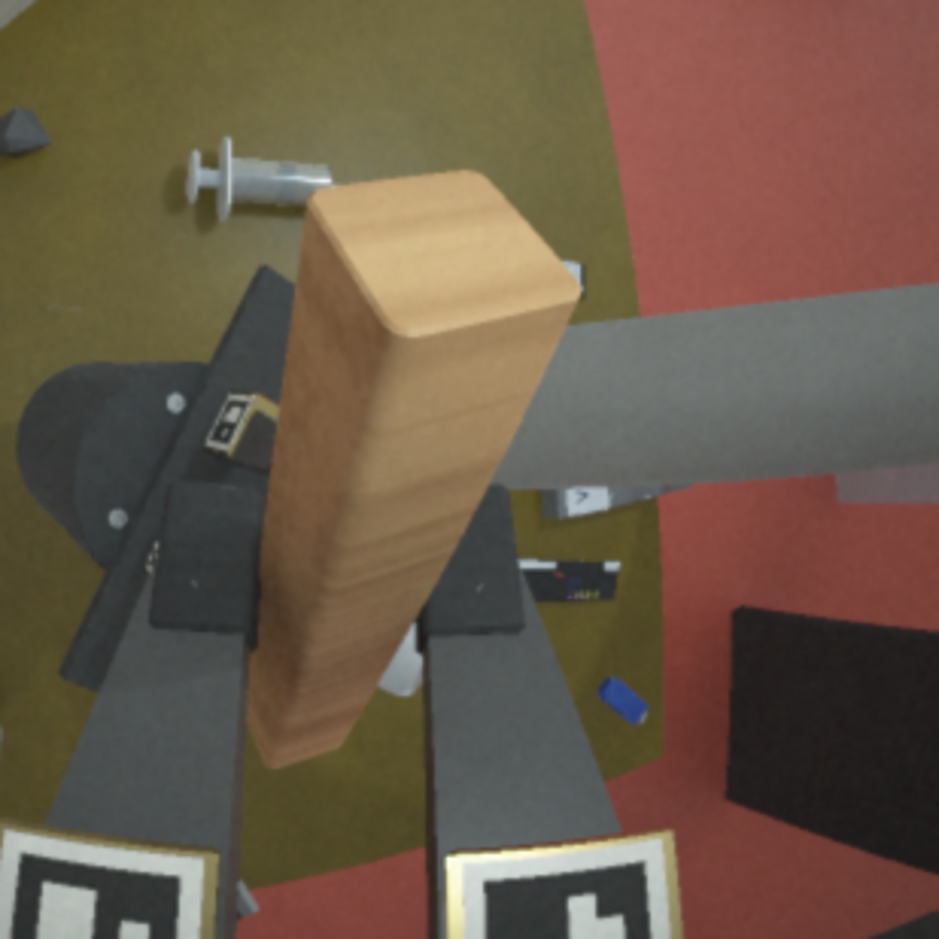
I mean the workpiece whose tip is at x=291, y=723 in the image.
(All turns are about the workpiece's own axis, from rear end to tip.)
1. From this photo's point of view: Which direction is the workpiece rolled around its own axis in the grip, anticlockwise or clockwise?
Anticlockwise
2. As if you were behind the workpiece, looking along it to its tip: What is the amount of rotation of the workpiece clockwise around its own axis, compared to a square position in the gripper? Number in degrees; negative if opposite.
-24
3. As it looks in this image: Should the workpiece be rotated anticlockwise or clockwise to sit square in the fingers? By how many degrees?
24 degrees clockwise
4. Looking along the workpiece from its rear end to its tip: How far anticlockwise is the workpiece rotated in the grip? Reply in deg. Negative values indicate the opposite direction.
24
